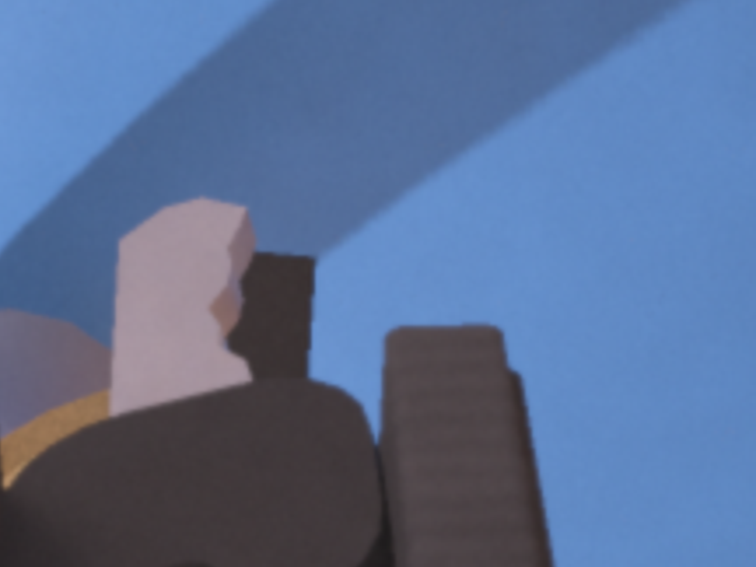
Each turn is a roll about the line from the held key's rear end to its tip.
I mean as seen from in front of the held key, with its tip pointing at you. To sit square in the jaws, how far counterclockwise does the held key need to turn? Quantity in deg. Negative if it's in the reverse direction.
15
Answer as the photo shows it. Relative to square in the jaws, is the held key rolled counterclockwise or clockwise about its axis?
Counterclockwise
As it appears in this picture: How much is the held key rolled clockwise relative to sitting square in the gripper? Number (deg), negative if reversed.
-15
